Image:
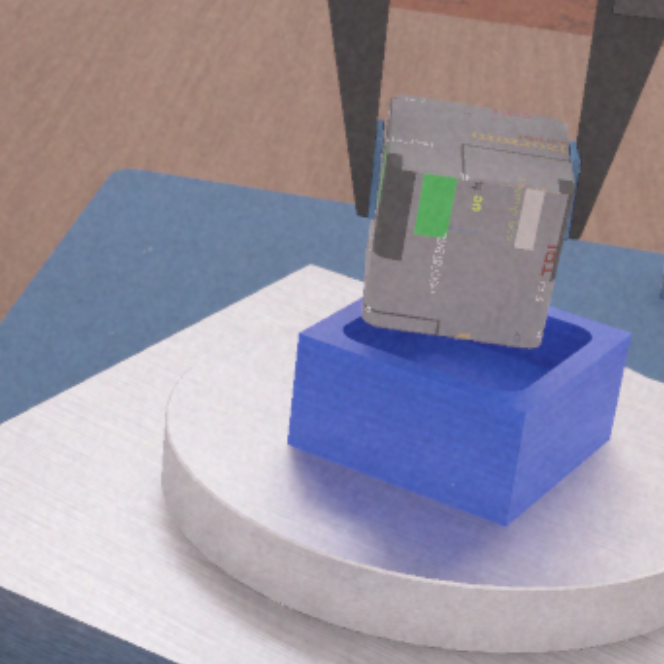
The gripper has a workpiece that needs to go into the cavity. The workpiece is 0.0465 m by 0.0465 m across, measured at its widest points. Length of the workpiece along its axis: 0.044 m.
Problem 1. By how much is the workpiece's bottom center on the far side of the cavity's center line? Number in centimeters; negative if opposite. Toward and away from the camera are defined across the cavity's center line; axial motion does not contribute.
0.12
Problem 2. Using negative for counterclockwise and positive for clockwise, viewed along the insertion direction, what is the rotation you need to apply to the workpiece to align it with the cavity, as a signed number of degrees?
+28.9°
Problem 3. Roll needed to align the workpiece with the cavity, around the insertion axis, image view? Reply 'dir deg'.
cw 28.9
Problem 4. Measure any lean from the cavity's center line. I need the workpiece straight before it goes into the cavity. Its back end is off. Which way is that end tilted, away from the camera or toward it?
Toward the camera.
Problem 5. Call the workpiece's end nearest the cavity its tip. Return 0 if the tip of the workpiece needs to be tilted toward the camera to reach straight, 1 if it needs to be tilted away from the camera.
0
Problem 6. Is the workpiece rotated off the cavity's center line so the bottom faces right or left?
left
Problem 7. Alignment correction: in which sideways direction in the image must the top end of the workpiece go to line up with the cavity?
Left
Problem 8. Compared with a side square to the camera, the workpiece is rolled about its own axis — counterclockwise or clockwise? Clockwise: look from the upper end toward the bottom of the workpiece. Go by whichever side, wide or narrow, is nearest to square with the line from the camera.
counterclockwise
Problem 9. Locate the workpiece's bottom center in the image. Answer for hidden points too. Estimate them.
(451, 296)
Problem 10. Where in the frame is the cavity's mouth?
(469, 333)
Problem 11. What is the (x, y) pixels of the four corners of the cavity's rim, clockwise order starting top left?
(331, 333), (429, 276), (601, 333), (514, 397)
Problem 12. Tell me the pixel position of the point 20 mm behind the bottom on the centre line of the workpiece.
(464, 227)
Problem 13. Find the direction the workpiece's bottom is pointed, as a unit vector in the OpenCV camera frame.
[-0.16, 0.79, 0.59]
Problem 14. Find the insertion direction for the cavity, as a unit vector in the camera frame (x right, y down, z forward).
[-0.13, 0.84, 0.53]
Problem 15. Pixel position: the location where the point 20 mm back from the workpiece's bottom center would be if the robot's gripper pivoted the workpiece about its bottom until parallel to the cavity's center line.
(461, 224)
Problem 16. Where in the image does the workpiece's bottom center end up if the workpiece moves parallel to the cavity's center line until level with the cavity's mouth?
(446, 327)
